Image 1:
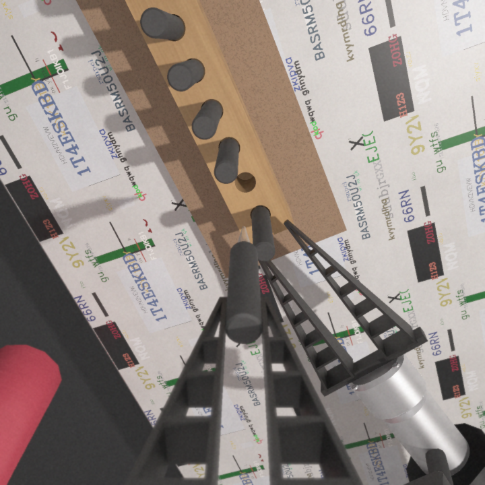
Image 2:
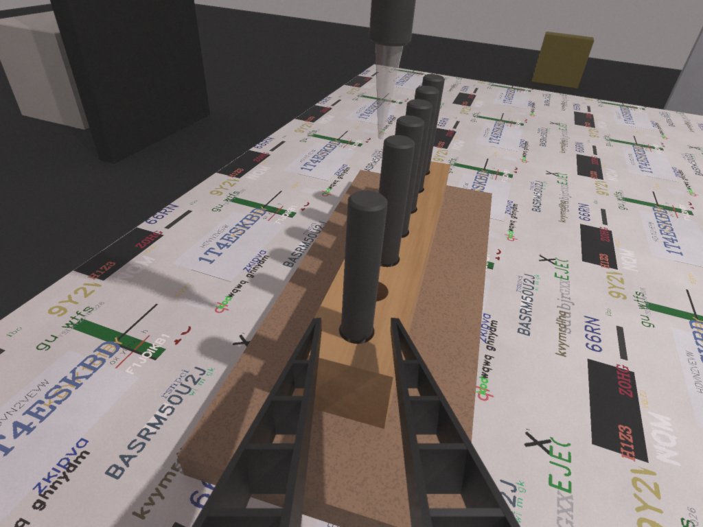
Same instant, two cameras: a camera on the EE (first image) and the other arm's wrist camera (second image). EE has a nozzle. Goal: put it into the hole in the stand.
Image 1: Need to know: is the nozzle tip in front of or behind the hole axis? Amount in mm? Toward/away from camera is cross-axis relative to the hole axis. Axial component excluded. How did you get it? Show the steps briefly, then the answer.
Image 1: tip at (243, 227), hole at (245, 182)
Image 2: tip at (380, 138), hole at (372, 290)
Let g be the gap along the axis, d the offset away from image 1's camera, and s the offset to the right in image 1
s ≈ -1.2 mm
In image 1 it looks 24.6 mm out along the axis: 0.29 g + 0.96 d + 0.01 s = 24.6
In image 2 it looks 54.6 mm out along the axis: 0.76 g - 0.54 d - 0.37 s = 54.6
Solving: g = 73.7 mm, d = 3.4 mm
Answer: 3.4 mm behind
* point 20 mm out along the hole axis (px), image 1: (245, 191)
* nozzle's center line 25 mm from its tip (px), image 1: (243, 246)
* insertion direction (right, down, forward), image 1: [0.00, -0.42, 0.91]
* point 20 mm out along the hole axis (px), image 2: (376, 256)
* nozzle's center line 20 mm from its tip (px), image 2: (385, 80)
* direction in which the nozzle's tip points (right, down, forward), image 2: [-0.06, 0.79, 0.61]
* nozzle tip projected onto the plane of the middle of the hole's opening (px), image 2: (365, 293)
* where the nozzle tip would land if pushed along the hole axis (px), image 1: (243, 187)
